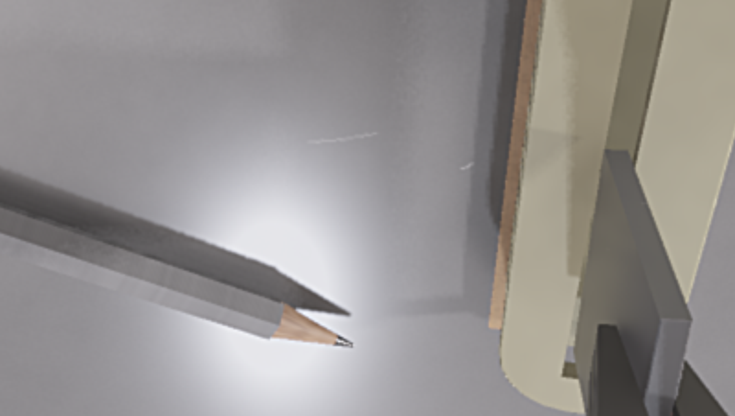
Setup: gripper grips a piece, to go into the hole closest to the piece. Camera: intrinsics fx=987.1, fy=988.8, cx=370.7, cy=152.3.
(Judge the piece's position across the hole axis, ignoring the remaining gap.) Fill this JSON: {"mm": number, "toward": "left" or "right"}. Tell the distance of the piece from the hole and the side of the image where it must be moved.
{"mm": 1.5, "toward": "left"}
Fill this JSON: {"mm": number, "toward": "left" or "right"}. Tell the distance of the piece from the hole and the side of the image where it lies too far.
{"mm": 1.5, "toward": "right"}
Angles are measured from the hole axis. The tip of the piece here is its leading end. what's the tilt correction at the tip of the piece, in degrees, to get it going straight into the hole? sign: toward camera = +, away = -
+8.8°
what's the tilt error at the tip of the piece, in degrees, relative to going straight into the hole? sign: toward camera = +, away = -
-8.8°
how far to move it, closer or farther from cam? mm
farther, 17.2 mm
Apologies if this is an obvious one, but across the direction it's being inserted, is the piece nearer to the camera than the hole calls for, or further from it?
nearer
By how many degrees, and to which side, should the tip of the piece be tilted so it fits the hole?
7.8° to the right
